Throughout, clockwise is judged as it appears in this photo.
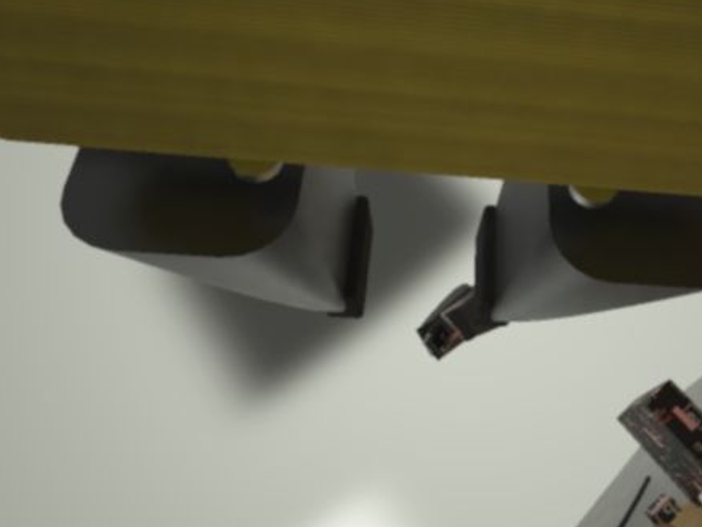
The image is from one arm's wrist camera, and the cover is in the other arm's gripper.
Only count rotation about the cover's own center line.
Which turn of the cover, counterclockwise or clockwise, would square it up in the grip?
Clockwise
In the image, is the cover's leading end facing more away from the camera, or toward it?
Toward
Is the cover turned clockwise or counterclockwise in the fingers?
Counterclockwise
